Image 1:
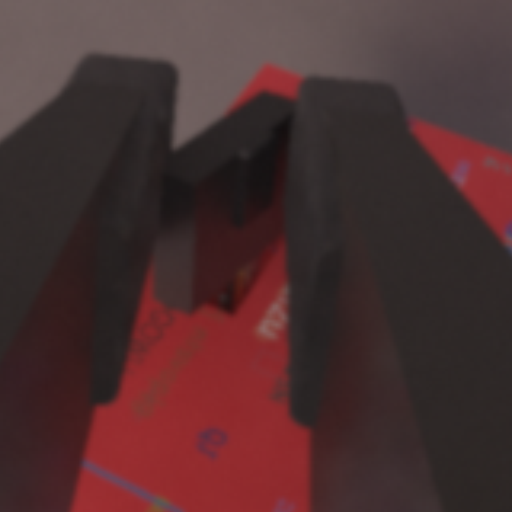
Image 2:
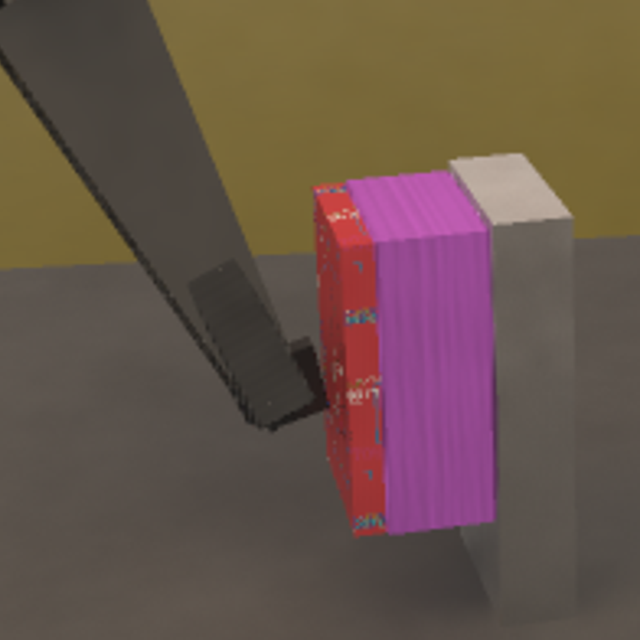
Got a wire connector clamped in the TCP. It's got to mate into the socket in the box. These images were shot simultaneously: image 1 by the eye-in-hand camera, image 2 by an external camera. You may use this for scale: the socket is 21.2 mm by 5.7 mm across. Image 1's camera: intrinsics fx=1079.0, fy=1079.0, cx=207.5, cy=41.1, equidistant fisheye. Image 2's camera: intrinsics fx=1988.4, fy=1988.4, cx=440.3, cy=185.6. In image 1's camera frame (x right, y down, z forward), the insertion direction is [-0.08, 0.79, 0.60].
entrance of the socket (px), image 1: (251, 248)
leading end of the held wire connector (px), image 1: (223, 265)
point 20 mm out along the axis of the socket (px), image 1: (271, 125)
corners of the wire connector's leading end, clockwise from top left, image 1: (151, 301), (251, 218), (288, 231), (190, 319)
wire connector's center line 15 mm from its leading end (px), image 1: (230, 149)
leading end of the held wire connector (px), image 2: (319, 372)
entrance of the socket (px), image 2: (340, 399)
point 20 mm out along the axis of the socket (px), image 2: (265, 407)
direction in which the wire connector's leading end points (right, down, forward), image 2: [0.92, -0.32, 0.24]
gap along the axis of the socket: 5 mm
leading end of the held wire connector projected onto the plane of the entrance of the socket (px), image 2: (339, 369)
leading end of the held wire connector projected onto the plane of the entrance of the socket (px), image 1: (219, 294)
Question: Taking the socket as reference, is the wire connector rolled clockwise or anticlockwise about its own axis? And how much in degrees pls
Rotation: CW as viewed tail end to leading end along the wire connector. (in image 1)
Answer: clockwise, 6 degrees
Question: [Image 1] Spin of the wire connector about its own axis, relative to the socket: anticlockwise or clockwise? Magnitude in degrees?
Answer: clockwise, 6 degrees
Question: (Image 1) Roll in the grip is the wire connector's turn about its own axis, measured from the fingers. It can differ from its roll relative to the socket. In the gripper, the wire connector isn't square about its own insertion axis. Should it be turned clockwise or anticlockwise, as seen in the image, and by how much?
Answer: anticlockwise, 29°
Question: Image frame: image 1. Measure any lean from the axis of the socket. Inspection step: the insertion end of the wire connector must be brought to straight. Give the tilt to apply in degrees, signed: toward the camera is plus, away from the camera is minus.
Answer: -13°
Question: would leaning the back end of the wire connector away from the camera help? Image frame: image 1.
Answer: no
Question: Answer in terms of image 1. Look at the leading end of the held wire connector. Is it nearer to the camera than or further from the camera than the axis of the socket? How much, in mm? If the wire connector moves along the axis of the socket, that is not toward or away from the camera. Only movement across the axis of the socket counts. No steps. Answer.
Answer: nearer, 8 mm
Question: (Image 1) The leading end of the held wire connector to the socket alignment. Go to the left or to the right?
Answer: right
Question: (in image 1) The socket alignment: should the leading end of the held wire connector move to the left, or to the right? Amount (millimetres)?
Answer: right, 3 mm
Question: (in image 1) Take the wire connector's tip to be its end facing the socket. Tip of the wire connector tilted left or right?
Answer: Right
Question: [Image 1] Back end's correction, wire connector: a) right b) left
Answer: a
